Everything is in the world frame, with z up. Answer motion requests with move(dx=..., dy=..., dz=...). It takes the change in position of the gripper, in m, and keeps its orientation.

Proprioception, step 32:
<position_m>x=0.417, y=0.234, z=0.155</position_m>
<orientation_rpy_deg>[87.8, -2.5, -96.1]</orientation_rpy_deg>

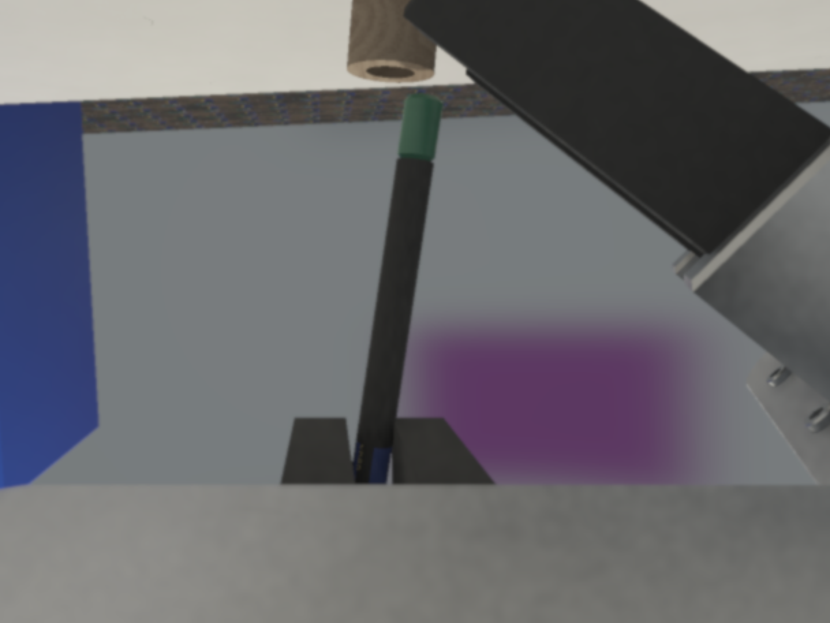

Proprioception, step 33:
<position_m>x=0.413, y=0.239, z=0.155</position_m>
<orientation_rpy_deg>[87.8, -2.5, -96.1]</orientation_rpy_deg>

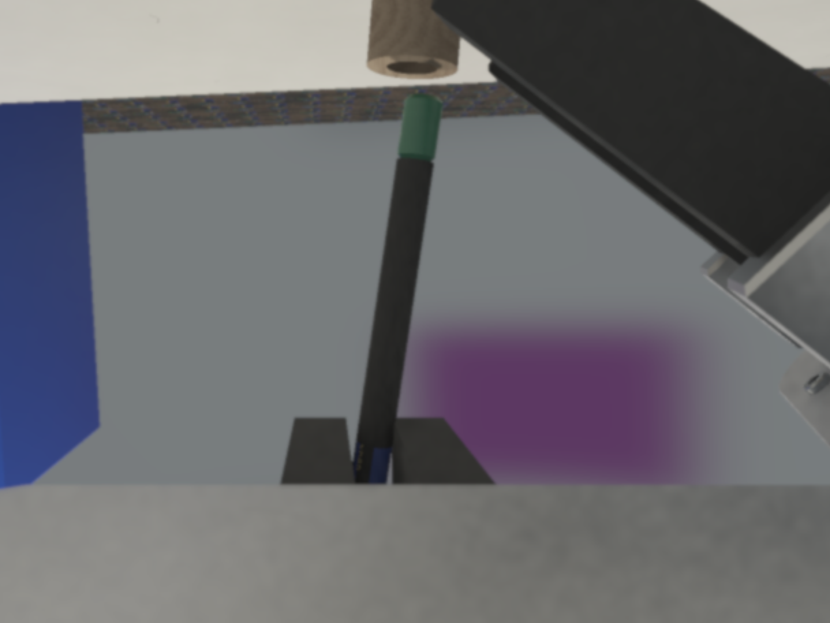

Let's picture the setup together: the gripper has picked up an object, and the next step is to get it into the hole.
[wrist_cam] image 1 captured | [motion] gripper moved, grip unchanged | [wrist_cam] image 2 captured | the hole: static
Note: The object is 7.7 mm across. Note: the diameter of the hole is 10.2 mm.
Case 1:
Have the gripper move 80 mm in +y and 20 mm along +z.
move(dx=0.000, dy=0.080, dz=0.020)

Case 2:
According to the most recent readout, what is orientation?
[87.8, -2.5, -96.1]
